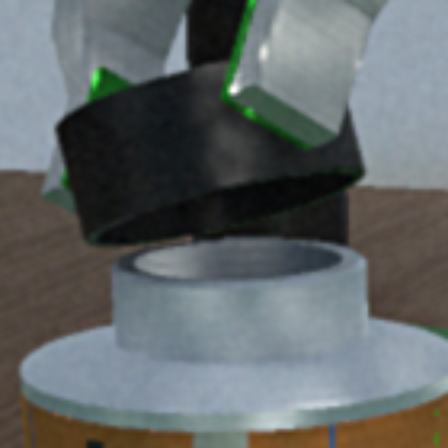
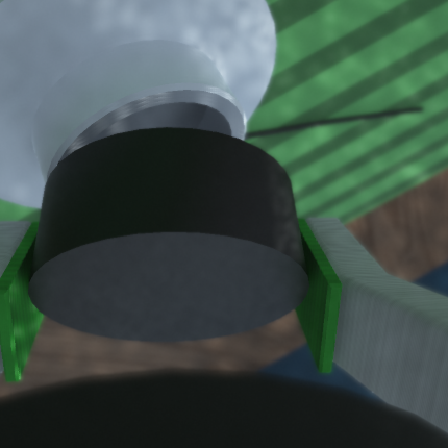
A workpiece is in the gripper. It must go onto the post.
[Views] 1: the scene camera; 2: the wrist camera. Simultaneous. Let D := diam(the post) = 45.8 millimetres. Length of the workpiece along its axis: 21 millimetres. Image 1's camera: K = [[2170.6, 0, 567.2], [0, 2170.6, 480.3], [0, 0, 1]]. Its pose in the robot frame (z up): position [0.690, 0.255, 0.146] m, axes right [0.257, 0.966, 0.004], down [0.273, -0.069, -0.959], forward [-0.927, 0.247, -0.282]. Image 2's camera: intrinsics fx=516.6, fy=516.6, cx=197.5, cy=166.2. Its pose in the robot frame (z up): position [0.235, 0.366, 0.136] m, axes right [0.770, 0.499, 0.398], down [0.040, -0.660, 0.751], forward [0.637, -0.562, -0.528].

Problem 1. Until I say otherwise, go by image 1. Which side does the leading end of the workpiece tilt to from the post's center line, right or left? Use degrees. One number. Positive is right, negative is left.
12
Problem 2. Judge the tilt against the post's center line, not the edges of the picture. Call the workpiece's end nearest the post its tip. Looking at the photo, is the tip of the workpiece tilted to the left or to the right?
To the right.
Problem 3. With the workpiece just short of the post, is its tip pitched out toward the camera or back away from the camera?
Out toward the camera
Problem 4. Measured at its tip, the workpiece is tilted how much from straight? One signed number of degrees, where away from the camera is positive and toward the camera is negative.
-17°
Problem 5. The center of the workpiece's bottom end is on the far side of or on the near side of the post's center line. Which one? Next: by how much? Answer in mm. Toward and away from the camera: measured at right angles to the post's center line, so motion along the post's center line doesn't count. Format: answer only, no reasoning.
Near side, 1.4 mm
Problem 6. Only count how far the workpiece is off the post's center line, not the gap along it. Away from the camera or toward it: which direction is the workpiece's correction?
Away from the camera.
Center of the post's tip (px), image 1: (239, 259)
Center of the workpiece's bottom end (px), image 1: (227, 209)
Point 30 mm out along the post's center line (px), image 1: (232, 92)
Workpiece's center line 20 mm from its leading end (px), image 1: (198, 101)
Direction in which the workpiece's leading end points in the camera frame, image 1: [0.25, 0.97, 0.02]
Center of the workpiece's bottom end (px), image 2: (170, 205)
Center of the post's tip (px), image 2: (153, 165)
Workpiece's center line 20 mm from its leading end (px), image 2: (170, 295)
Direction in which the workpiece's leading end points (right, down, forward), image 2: [-0.04, -0.81, 0.59]
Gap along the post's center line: 9.4 mm
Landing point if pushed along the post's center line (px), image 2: (154, 171)
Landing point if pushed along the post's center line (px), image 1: (229, 261)
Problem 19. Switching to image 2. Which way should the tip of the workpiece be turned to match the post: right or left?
Left
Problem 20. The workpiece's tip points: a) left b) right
b
